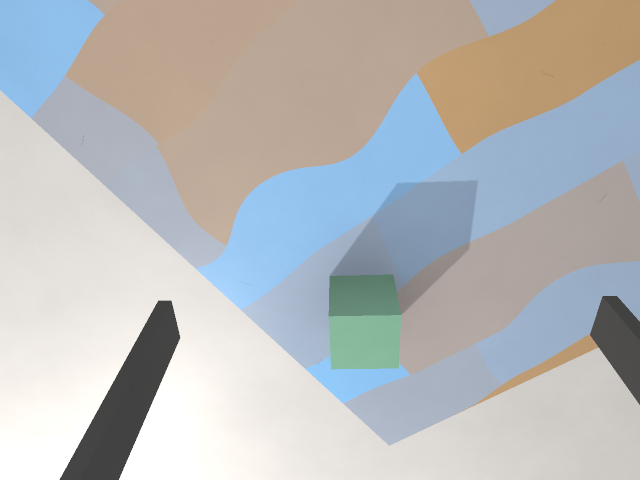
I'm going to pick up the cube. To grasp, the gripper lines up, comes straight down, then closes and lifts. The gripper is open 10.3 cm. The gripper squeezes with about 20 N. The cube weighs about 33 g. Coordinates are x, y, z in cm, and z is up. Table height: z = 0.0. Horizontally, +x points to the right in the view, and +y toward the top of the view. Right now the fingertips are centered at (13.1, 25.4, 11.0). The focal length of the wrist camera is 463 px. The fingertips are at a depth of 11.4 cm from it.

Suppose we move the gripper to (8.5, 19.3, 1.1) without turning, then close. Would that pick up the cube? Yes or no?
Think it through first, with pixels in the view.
Open fingertips: (163, 286) and (368, 284)
Their height above the table: 1.1 cm
Way in: a finger hits the cube at (377, 320).
Answer: No
